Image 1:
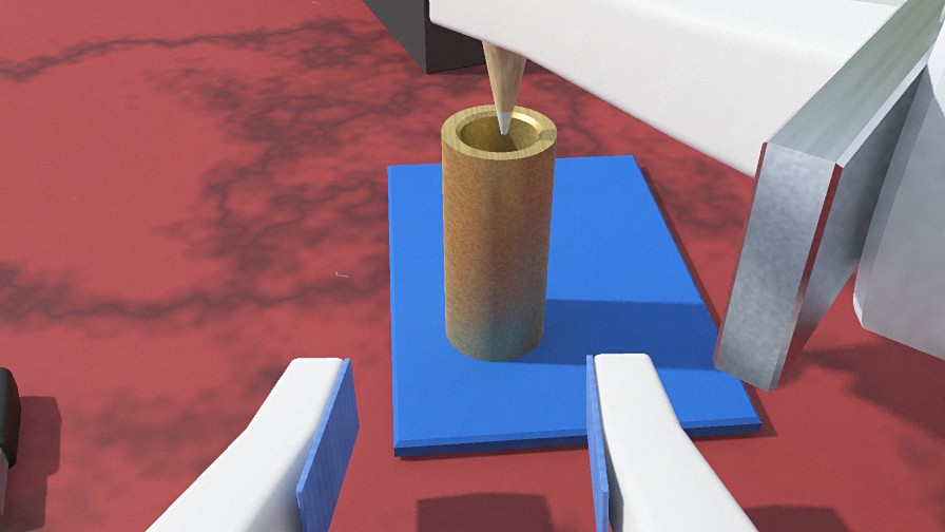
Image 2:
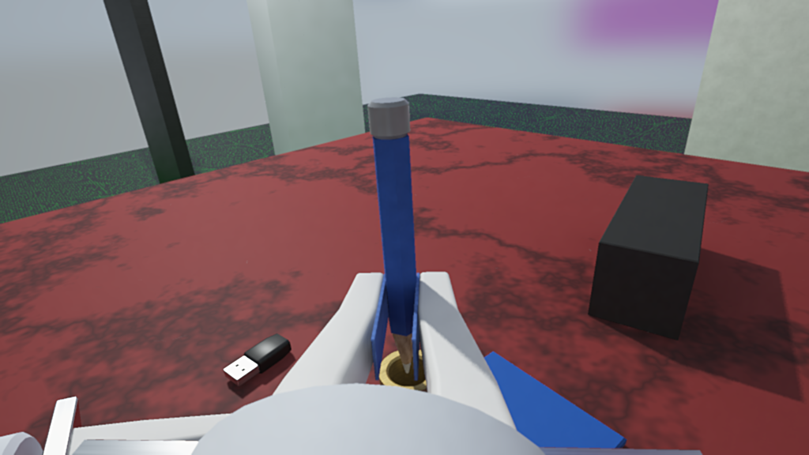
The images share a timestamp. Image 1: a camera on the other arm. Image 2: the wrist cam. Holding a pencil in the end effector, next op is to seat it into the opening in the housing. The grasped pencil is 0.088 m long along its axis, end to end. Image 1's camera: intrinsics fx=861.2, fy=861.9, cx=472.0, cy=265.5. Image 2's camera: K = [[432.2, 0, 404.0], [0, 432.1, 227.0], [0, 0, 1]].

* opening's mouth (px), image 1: [499, 130]
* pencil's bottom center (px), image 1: [504, 133]
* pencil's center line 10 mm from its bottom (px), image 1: [505, 79]
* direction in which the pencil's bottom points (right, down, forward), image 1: [0.00, 0.80, 0.60]
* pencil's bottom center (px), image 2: [407, 372]
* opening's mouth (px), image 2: [408, 369]
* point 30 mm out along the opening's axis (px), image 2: [403, 294]
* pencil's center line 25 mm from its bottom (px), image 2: [402, 310]
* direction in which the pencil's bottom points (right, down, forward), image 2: [0.06, 0.90, 0.42]
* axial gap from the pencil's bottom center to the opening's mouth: 0.2 mm
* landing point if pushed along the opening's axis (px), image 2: [407, 372]
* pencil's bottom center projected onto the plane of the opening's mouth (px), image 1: [504, 134]

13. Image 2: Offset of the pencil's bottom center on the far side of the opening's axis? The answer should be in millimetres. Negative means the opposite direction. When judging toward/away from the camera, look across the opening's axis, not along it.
-1.3

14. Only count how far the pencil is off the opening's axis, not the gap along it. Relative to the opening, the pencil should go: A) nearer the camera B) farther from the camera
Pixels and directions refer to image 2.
B

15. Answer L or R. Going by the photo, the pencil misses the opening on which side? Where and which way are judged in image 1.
R

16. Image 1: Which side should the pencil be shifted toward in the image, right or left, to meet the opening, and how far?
Left, 0.9 mm
